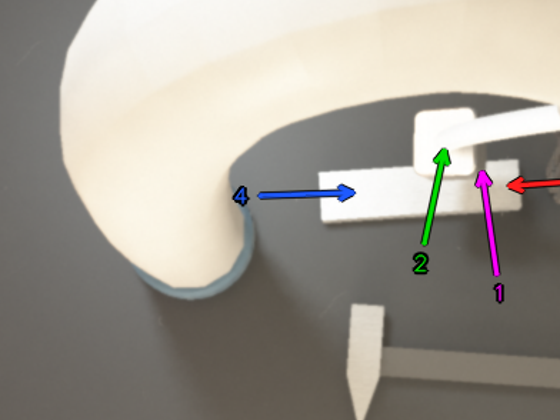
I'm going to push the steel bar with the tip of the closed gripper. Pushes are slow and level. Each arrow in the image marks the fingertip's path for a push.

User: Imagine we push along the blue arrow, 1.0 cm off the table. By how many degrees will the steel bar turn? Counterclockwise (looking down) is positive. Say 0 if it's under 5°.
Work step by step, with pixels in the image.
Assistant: The push goes from (260, 195) to (352, 192).
In the image, it goes mostly right.
The center of mass is at (419, 191).
The push's line passes through the center of mass.
Pushing right, through the center of mass, slides it with almost no turn.
Answer: 0
